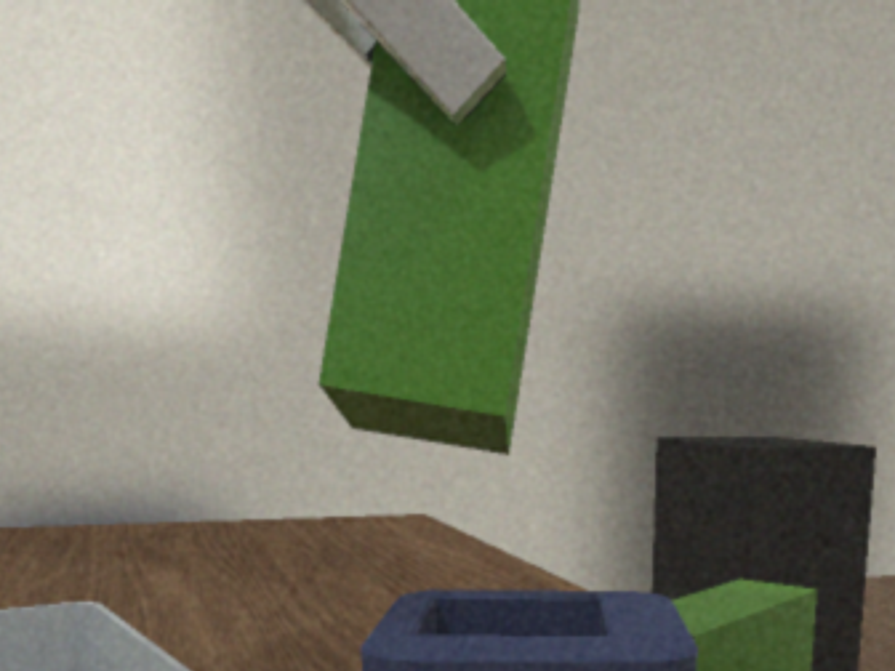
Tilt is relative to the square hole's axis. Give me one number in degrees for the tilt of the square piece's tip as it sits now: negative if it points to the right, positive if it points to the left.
+9.7°
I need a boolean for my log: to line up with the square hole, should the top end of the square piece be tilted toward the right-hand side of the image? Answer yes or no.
no
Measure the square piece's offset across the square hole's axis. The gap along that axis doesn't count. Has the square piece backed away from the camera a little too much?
Yes
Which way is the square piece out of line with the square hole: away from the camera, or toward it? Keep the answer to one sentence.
It is out of line away from the camera.
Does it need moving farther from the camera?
No.
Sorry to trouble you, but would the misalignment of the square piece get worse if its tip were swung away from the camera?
No
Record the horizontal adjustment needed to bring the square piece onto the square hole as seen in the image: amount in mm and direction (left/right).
21.5 mm right
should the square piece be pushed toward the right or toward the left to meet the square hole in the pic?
toward the right
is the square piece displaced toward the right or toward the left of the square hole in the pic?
toward the left
